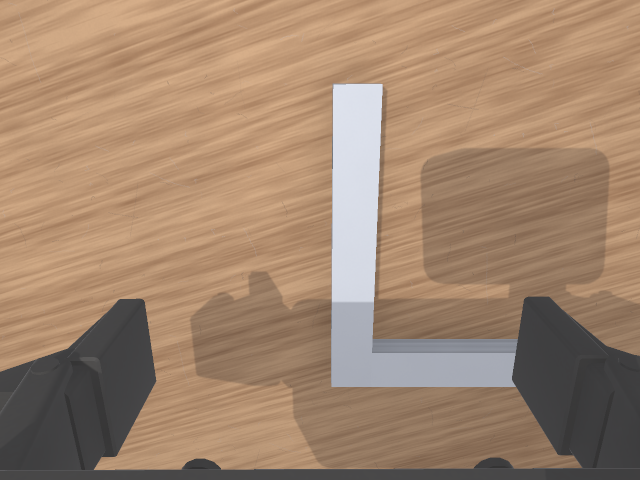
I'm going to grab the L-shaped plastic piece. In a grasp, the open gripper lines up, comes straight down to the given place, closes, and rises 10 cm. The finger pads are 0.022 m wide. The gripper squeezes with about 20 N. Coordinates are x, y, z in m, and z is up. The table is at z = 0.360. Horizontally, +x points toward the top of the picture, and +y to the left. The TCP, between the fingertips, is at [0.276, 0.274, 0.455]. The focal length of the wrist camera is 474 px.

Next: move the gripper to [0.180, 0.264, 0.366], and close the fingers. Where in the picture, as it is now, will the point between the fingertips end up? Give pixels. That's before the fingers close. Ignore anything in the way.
[347, 413]

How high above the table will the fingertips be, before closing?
0.006 m

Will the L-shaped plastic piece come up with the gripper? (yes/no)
no
